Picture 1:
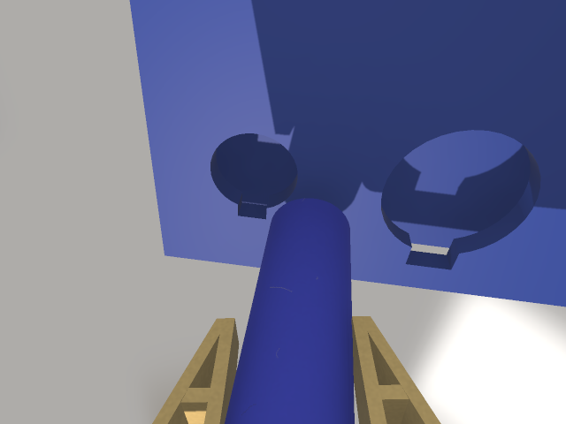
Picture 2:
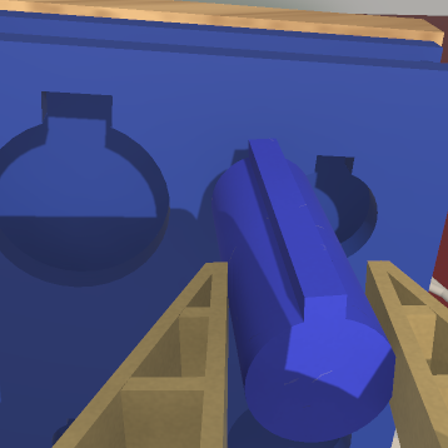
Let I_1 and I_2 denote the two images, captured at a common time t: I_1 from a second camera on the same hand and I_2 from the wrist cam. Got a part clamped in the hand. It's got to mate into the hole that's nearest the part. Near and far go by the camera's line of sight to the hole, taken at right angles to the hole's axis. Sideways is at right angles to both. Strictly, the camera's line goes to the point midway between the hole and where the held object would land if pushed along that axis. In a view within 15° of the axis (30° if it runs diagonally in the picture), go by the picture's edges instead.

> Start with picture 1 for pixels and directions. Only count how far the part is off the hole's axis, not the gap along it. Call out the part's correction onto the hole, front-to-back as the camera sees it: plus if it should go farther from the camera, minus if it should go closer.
-7.7 mm

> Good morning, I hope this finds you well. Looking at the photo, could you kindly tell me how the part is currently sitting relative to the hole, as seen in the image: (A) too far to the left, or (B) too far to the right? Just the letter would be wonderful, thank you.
B

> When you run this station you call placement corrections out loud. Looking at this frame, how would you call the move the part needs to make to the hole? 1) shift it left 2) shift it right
1

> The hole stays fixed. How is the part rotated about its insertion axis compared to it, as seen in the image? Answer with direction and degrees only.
counterclockwise 6 degrees
